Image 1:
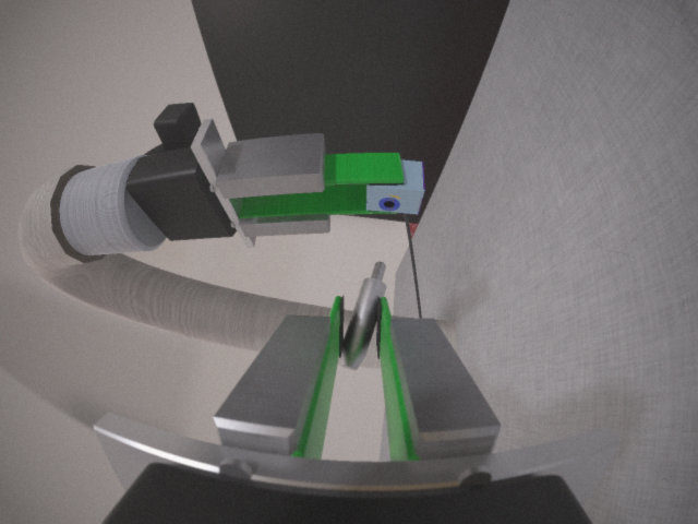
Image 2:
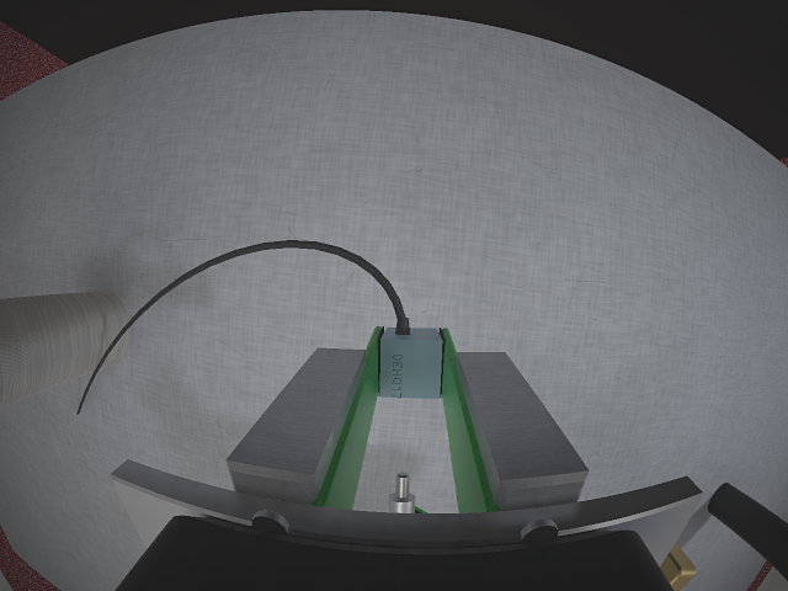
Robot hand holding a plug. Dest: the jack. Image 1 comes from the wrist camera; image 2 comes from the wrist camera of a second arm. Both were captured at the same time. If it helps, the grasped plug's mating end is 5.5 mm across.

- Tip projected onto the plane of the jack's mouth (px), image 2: (405, 390)
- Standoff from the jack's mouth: 37.3 mm
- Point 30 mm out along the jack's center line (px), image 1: (386, 252)
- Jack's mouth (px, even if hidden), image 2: (401, 388)
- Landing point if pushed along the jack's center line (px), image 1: (384, 202)
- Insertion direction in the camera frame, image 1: [0.11, -0.88, 0.46]
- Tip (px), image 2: (402, 473)

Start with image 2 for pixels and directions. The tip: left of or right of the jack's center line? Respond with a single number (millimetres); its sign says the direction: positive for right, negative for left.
1.5

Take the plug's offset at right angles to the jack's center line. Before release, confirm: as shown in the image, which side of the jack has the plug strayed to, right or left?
Right
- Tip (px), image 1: (381, 263)
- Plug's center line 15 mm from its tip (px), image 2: (401, 505)
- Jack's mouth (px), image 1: (389, 204)

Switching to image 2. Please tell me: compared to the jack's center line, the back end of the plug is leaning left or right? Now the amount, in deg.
0°

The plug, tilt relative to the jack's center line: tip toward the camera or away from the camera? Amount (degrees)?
Away, 12°

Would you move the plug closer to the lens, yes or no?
No

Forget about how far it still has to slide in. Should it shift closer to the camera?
No
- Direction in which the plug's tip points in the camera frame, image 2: [0.02, -0.99, 0.16]
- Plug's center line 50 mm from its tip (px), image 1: (349, 365)
